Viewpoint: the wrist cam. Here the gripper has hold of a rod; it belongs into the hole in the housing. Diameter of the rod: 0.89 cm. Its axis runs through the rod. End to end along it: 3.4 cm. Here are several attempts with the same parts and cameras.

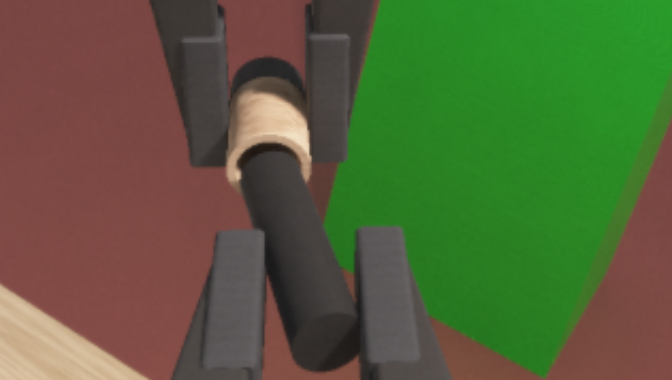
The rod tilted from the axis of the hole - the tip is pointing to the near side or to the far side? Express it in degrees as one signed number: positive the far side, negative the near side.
0.7

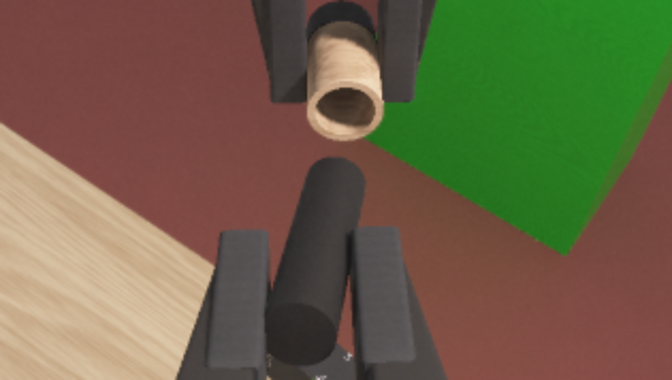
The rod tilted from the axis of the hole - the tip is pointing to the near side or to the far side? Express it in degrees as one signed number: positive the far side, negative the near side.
13.2

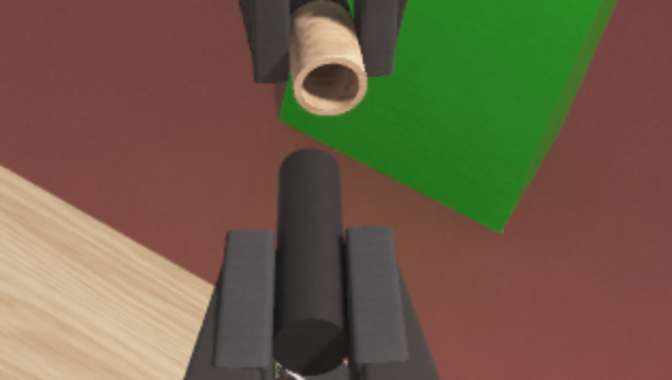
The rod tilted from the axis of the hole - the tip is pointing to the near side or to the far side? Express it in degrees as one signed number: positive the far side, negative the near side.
8.4

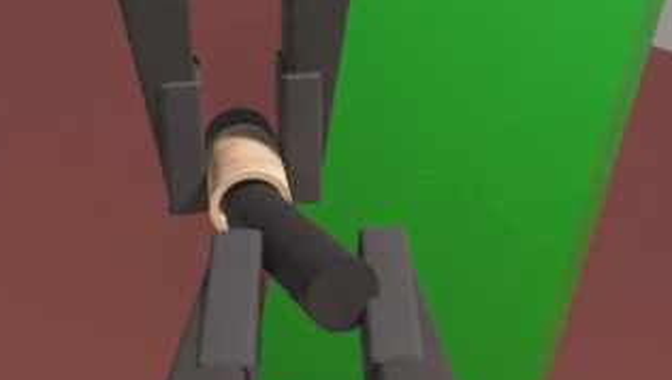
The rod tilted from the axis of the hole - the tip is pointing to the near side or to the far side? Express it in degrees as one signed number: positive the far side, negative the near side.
10.6

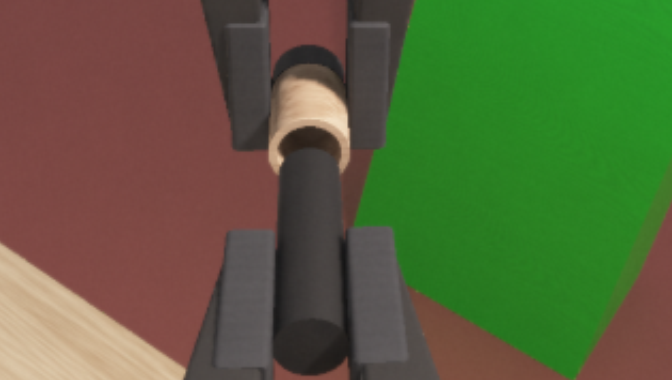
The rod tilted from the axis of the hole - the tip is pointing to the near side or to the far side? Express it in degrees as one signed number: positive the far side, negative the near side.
0.0

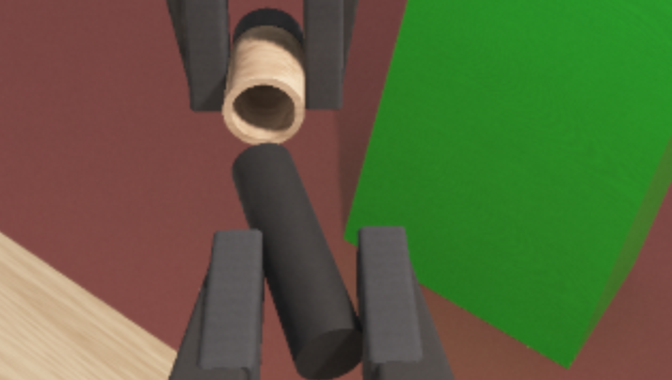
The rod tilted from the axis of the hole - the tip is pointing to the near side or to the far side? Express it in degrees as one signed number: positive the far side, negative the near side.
-4.9
